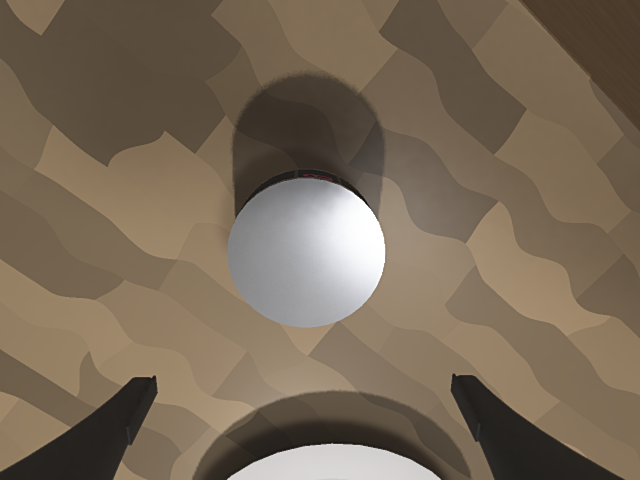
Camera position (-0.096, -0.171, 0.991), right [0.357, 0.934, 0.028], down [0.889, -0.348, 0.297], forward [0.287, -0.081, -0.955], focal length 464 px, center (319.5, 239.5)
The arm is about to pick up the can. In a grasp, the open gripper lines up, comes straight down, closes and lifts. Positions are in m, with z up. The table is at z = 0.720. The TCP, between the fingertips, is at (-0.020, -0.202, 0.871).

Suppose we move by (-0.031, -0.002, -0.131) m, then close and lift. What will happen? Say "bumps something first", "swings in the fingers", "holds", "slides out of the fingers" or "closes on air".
bumps something first

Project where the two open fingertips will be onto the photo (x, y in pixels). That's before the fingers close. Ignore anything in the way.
(200, 198) and (361, 199)
